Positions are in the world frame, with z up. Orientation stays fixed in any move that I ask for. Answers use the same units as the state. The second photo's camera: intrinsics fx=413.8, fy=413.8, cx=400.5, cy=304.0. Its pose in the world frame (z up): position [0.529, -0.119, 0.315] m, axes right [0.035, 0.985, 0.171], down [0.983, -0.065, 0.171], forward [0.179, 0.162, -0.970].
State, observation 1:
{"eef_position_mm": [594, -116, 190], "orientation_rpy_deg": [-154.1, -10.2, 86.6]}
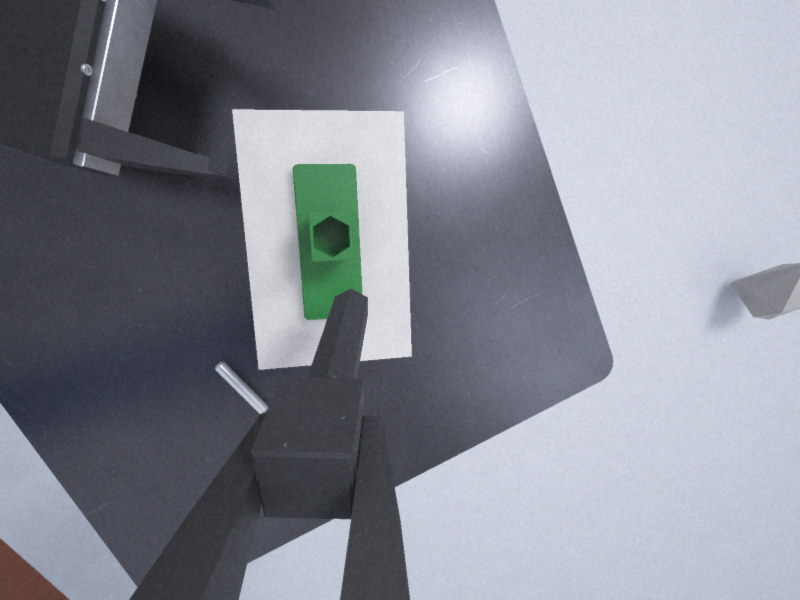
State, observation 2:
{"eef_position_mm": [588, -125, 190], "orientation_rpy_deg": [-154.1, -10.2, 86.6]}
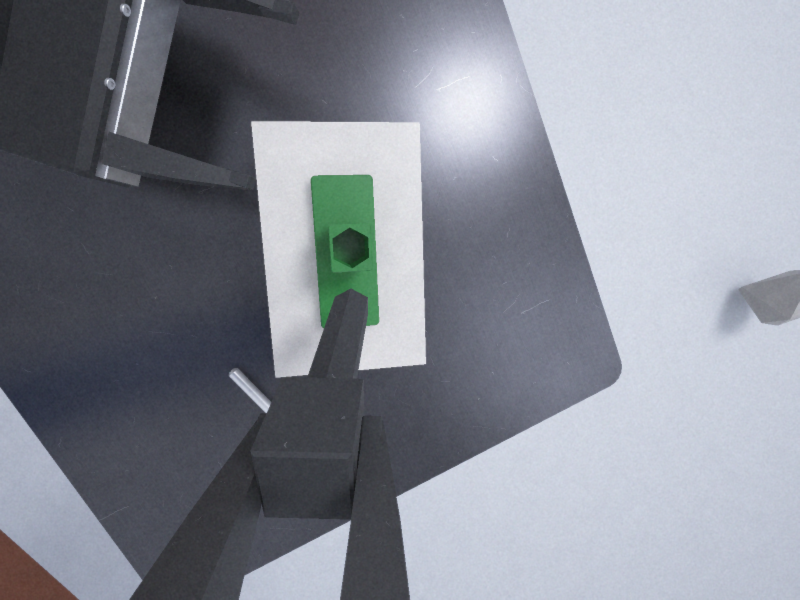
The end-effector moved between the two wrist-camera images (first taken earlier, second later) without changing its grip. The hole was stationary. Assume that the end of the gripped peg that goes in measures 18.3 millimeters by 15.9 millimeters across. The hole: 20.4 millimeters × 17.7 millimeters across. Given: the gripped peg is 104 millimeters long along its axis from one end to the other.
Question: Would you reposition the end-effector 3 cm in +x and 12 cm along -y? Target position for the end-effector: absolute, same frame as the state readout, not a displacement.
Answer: [618, -245, 190]
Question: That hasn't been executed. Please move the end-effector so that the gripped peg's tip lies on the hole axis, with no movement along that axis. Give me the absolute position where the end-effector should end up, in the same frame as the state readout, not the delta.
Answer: [561, -123, 190]
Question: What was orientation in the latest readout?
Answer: [-154.1, -10.2, 86.6]
